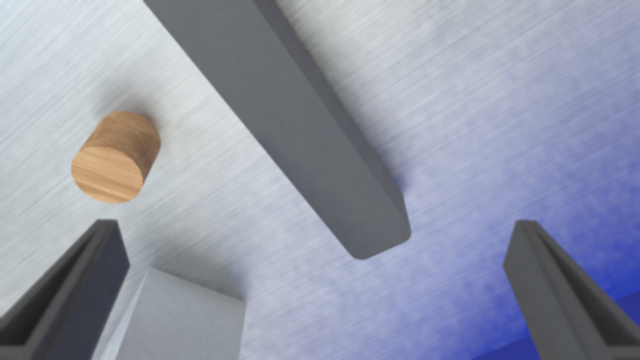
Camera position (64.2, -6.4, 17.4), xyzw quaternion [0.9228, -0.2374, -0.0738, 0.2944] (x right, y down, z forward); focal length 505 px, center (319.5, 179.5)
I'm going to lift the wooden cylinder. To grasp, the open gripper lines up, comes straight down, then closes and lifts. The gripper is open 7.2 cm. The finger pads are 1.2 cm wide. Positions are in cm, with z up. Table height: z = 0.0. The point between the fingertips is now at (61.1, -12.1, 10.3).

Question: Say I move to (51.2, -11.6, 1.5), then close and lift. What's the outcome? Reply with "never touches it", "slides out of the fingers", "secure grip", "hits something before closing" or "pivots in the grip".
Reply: secure grip
